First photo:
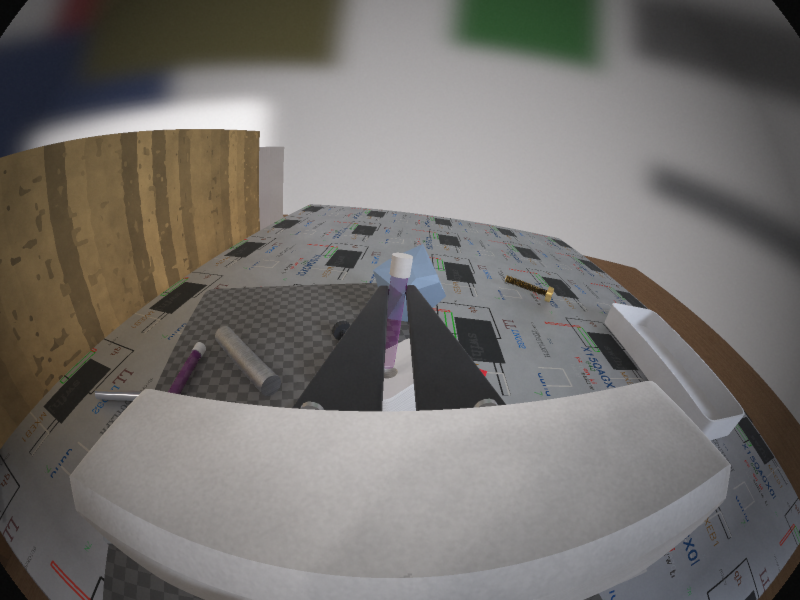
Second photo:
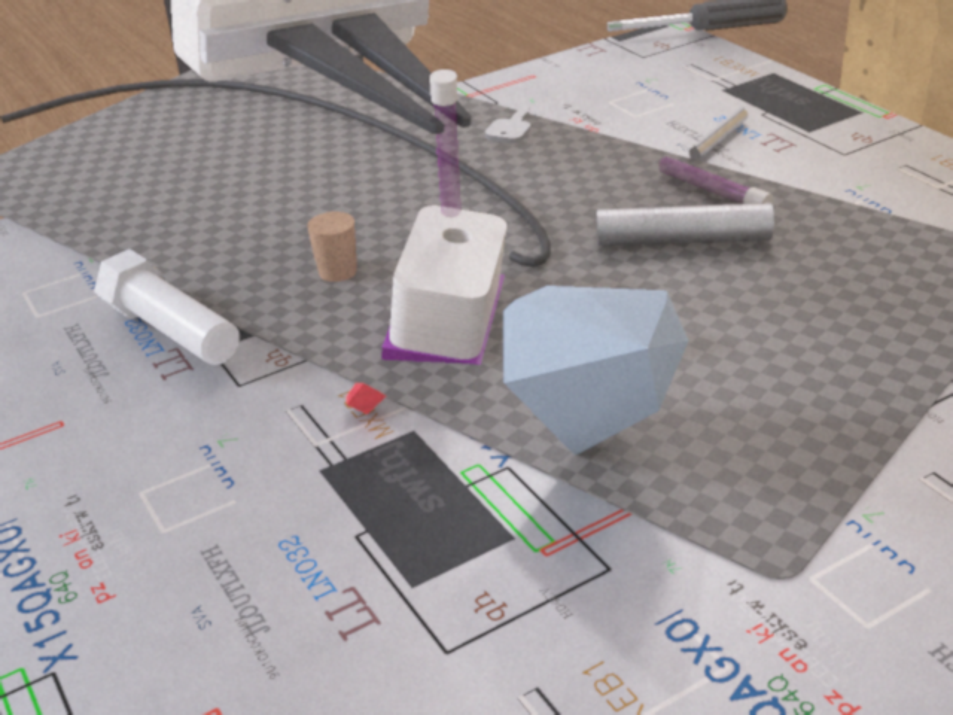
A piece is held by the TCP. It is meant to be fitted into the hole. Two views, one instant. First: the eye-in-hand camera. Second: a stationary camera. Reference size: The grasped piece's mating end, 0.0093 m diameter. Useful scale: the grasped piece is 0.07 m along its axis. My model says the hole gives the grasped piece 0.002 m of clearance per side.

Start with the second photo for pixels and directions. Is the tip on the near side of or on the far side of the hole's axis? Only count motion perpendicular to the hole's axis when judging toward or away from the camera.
far side

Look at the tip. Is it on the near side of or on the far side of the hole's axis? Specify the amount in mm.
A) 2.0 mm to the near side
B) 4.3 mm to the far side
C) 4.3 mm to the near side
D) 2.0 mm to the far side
B

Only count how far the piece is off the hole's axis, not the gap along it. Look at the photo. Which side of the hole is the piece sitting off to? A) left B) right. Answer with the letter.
A

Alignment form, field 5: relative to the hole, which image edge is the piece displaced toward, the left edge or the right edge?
Left edge

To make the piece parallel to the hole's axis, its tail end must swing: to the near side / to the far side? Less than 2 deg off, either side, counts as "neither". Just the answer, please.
far side

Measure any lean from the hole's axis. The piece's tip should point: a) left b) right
a

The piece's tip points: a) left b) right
b

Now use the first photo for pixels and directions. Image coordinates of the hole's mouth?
(387, 372)

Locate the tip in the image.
(386, 365)

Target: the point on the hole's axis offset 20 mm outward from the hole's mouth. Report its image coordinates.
(386, 346)

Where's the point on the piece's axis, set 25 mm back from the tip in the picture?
(391, 330)

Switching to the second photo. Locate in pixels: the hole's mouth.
(456, 235)

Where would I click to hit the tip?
(451, 212)

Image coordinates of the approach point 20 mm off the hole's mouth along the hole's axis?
(460, 198)

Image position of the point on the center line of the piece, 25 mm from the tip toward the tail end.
(448, 166)

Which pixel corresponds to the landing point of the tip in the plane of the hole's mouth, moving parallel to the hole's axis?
(449, 229)

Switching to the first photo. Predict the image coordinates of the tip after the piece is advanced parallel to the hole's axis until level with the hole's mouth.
(387, 377)
